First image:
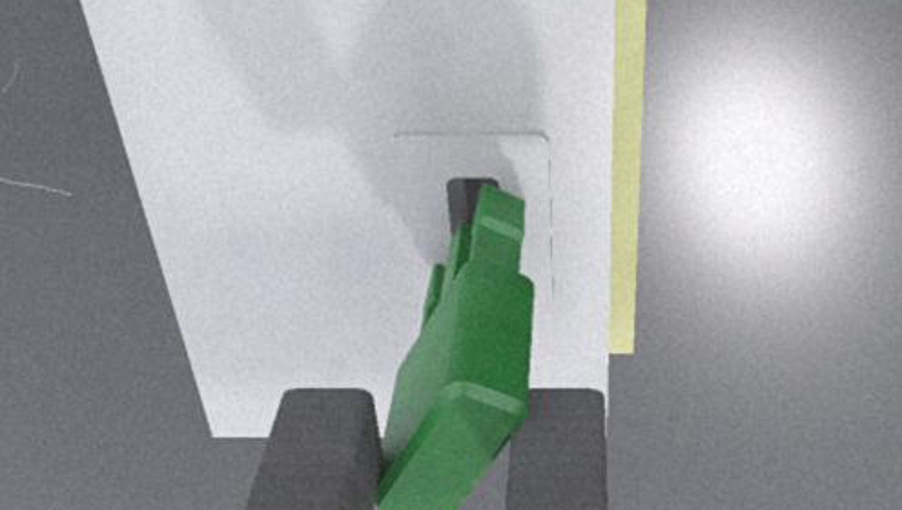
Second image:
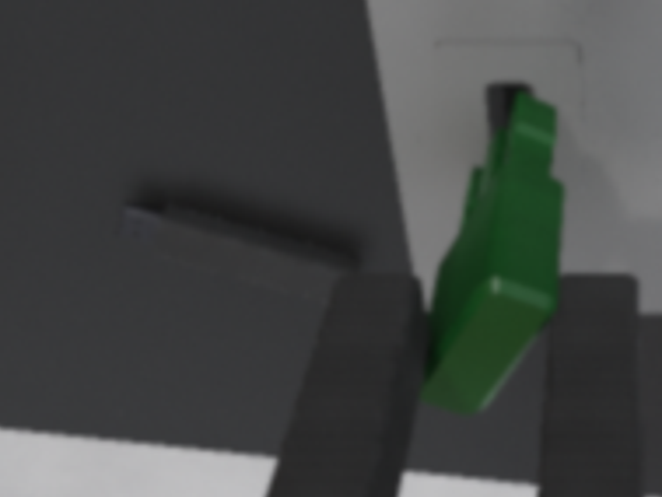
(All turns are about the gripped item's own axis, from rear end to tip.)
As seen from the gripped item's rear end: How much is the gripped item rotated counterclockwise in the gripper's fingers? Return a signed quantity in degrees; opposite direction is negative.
-29
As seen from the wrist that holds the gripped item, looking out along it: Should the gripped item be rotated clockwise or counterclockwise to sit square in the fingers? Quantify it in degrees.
29 deg counterclockwise
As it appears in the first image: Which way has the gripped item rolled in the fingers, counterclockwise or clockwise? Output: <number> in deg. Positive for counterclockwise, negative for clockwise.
-29
